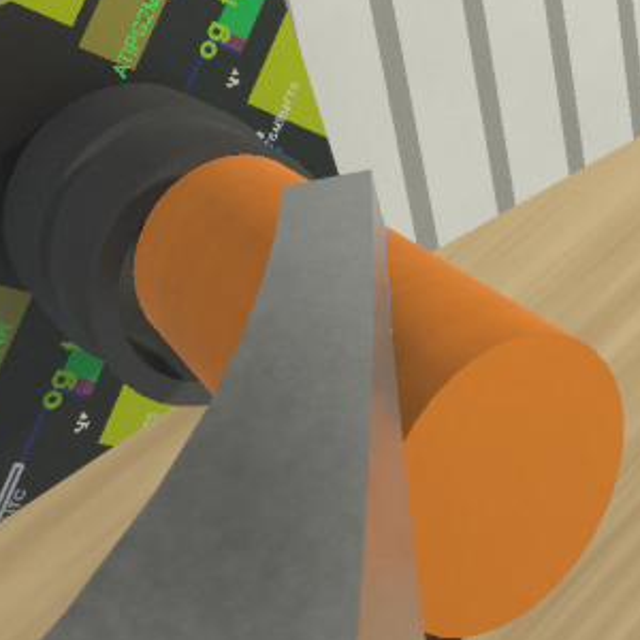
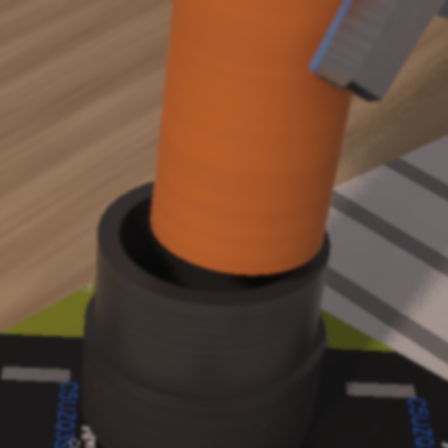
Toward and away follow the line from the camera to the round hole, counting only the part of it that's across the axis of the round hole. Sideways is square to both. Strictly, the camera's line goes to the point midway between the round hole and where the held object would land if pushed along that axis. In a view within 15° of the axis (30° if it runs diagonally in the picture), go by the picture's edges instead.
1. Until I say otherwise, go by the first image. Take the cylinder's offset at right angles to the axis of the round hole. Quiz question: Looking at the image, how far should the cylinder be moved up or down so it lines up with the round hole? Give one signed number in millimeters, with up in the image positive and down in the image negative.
-3.4 mm
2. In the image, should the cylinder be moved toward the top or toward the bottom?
Bottom
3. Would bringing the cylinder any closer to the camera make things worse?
Yes
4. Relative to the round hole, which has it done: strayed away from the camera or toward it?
toward
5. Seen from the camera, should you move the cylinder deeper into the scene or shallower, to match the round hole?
Deeper
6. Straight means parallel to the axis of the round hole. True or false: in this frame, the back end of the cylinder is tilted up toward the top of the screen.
False
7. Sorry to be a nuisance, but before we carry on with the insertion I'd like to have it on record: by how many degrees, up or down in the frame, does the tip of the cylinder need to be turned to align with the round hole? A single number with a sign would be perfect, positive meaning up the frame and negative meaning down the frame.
-2°
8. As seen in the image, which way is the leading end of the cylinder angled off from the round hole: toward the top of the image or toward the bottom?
top
